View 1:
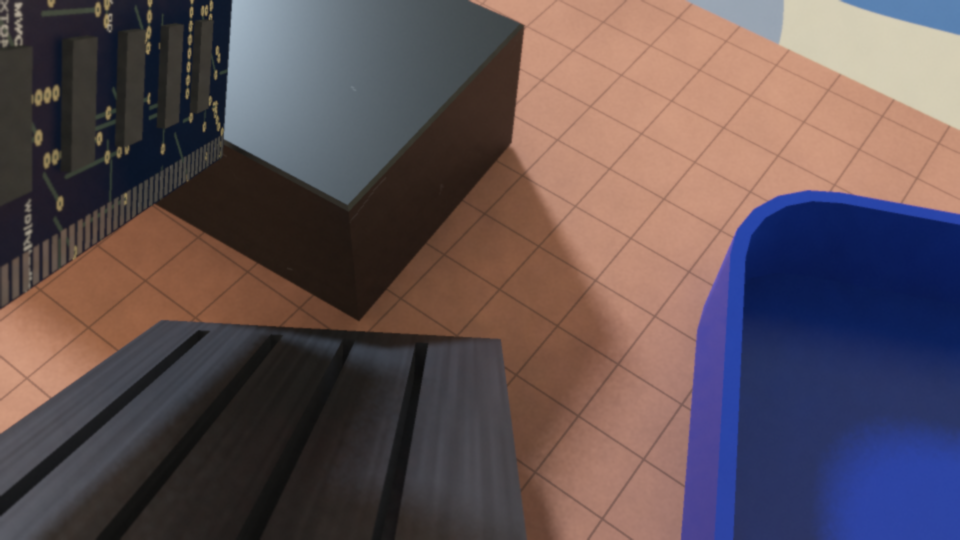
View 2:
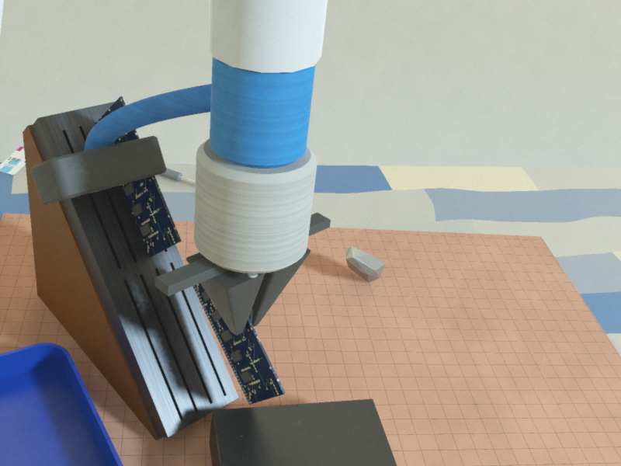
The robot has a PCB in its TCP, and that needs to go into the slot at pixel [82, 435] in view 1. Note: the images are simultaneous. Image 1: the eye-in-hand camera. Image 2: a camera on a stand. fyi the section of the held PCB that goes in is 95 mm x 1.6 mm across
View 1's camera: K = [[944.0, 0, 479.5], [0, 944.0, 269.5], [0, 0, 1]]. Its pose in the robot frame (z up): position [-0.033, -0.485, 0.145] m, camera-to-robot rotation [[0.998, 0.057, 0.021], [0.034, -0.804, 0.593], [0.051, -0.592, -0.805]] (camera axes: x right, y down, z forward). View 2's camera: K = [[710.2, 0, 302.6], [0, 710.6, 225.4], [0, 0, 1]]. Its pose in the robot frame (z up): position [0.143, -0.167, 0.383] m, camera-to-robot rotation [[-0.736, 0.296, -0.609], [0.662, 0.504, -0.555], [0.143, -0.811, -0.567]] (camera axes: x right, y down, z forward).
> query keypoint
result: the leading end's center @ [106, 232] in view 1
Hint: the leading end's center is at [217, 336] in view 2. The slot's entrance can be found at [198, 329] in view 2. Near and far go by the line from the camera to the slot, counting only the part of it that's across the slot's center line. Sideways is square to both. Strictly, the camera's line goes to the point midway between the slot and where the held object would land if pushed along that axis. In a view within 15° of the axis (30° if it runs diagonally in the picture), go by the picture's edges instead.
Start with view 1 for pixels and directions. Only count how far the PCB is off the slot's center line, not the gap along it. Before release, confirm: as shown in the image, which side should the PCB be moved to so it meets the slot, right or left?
Left
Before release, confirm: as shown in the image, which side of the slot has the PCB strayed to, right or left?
Right
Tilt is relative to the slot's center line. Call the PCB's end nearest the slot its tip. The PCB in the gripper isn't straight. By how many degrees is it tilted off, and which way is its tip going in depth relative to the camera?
8°, tip away from the camera
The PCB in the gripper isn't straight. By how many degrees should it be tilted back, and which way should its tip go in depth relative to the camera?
8°, tip toward the camera
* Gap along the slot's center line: 2.11 cm
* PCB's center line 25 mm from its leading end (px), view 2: [231, 328]
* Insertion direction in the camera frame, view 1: [-0.06, 0.98, 0.17]
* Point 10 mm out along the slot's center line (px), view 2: [204, 327]
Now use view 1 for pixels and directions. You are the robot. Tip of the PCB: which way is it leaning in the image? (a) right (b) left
b
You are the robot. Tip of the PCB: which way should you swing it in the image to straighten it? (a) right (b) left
a
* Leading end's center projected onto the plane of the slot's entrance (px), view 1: [107, 412]
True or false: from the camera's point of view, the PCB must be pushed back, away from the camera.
False
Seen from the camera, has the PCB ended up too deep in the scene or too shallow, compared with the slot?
Too deep
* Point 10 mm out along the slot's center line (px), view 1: [80, 346]
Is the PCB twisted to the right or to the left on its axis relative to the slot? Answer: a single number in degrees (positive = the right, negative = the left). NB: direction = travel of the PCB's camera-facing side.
0
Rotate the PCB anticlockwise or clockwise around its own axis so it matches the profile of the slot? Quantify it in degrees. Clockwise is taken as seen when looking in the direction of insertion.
0°
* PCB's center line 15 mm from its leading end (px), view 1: [109, 99]
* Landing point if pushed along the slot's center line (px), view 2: [202, 339]
